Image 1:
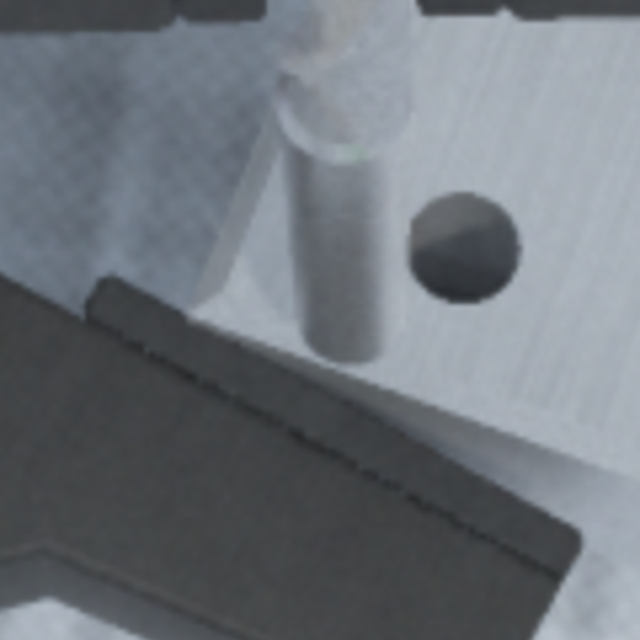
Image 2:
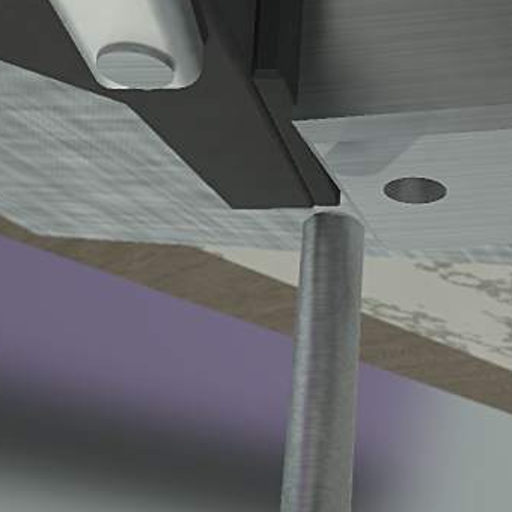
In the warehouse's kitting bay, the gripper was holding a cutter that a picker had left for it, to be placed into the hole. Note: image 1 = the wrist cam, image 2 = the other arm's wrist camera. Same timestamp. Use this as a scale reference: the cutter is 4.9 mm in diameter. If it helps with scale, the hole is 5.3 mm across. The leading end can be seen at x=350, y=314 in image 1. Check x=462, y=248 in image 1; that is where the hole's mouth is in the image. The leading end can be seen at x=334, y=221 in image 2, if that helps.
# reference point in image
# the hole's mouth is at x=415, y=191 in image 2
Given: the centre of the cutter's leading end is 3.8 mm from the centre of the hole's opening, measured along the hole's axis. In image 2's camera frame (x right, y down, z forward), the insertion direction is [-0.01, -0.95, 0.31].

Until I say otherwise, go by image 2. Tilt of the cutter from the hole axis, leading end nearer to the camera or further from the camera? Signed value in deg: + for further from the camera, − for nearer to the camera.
2

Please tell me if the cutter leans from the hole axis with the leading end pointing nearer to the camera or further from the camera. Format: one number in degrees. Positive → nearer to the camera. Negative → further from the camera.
-2

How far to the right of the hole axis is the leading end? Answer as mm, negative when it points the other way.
-6.5

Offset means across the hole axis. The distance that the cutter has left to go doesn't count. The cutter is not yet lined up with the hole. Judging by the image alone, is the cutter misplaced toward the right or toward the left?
Toward the left

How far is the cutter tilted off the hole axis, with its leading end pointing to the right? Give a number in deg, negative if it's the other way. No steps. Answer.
1

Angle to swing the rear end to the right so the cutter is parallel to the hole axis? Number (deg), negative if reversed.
1

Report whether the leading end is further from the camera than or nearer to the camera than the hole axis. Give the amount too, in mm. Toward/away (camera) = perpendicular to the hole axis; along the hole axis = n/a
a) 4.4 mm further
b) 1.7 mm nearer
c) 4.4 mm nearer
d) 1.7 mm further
b

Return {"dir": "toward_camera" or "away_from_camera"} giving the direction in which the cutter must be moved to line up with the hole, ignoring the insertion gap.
{"dir": "away_from_camera"}

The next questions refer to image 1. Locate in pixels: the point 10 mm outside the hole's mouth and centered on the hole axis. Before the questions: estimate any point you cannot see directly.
x=477, y=179

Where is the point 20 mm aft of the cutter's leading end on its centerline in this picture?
x=346, y=167

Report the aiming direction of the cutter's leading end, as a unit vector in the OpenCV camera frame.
[0.00, 0.25, 0.97]

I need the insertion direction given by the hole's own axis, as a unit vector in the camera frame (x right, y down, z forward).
[-0.04, 0.24, 0.97]

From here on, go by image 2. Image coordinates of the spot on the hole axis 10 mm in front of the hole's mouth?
x=413, y=304

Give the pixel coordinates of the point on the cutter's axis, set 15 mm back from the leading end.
x=322, y=405

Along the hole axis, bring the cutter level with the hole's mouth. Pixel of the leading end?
x=336, y=178

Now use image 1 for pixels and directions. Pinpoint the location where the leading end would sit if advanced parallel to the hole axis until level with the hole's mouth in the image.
x=348, y=337

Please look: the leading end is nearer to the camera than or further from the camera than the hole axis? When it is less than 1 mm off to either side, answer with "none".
nearer

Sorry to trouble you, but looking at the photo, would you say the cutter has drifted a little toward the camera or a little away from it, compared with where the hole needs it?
toward
